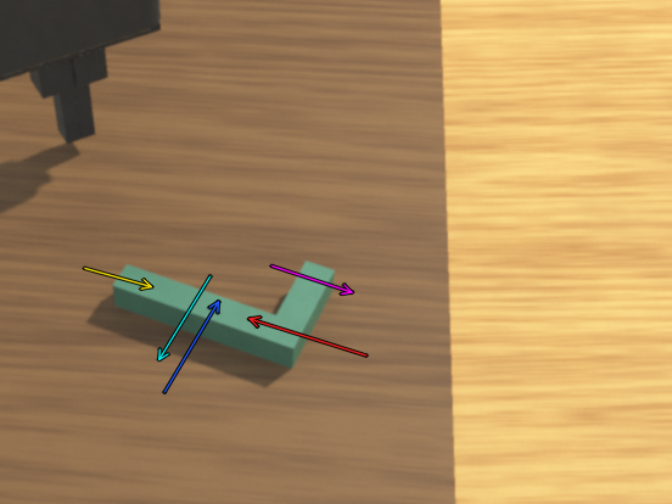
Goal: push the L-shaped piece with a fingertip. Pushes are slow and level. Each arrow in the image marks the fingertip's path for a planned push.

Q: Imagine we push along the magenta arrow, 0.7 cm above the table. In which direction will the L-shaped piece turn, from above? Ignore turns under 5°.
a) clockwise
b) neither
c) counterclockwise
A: a
